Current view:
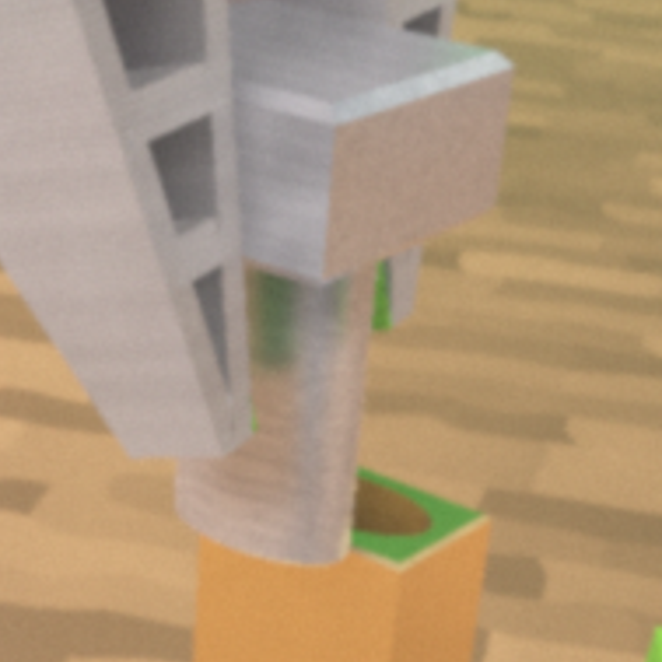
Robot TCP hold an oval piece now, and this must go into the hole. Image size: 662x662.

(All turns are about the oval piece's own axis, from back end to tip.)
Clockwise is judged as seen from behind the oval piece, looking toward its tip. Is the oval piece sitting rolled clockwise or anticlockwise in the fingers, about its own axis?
Clockwise
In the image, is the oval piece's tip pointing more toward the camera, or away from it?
Away
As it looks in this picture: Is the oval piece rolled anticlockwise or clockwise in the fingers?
Clockwise
